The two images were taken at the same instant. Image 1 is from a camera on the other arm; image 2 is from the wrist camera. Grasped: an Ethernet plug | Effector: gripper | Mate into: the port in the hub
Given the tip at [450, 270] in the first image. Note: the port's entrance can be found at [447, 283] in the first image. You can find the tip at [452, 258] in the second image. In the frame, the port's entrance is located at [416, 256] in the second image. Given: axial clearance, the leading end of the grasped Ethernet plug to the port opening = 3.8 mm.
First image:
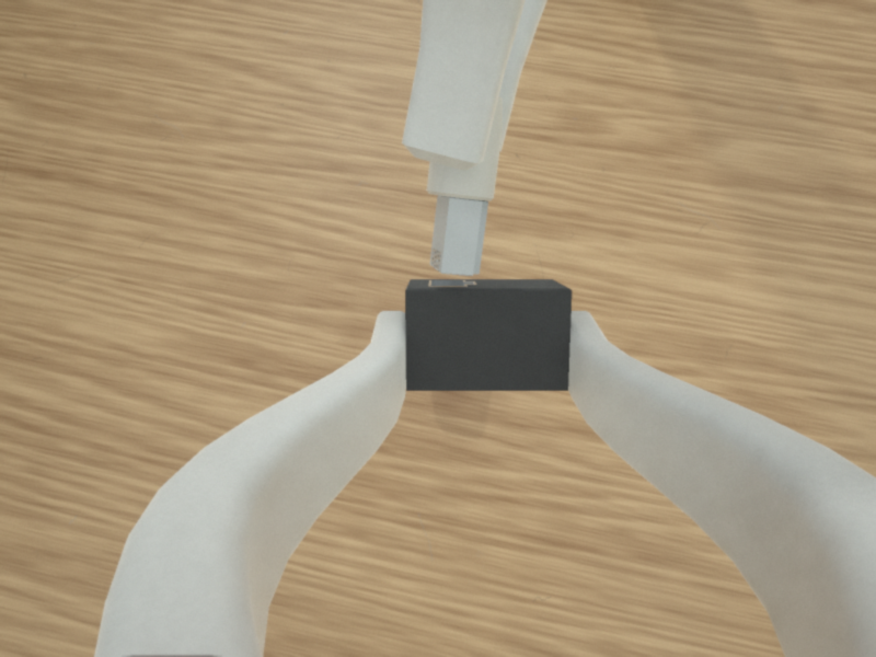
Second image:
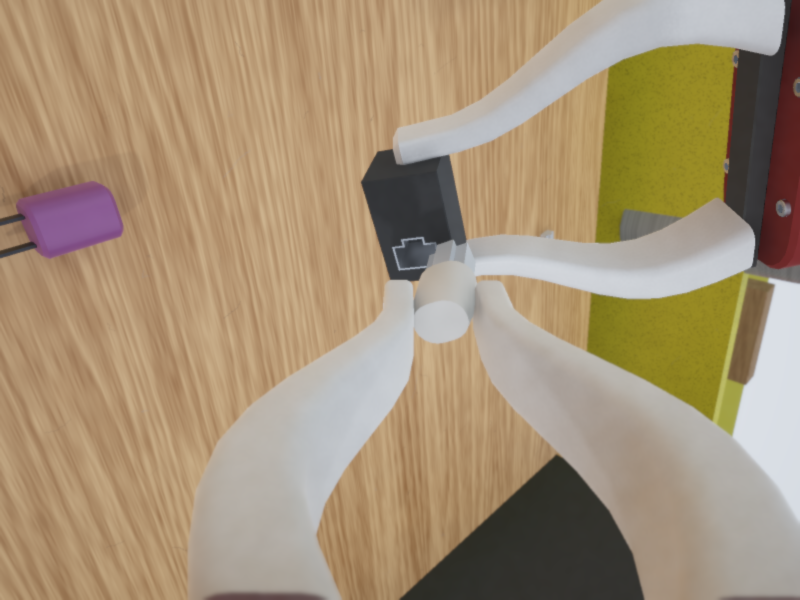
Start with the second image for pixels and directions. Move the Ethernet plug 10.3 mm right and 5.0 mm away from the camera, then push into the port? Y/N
No. That move goes the wrong way. Swing the Ethernet plug's back end 7 deg away from the camera, pivoting on its tip. Twist it 12 deg clockwise, as seen from its back end. Shift the Ethernet plug 10.3 mm left and 5.0 mm away from the camera. Then guide it straight in.
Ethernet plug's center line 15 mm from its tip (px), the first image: [459, 197]
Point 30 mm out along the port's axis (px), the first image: [447, 146]
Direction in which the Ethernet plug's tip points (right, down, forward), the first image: [-0.11, 0.97, 0.22]
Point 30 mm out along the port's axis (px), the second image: [398, 319]
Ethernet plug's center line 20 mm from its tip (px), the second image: [446, 292]
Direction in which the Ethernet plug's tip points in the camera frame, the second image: [0.16, -0.50, 0.85]
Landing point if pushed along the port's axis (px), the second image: [454, 251]
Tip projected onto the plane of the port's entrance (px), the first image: [450, 288]
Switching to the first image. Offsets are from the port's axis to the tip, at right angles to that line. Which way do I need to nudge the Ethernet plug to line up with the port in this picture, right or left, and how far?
Left, 0.6 mm
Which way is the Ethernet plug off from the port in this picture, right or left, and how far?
Right, 0.6 mm
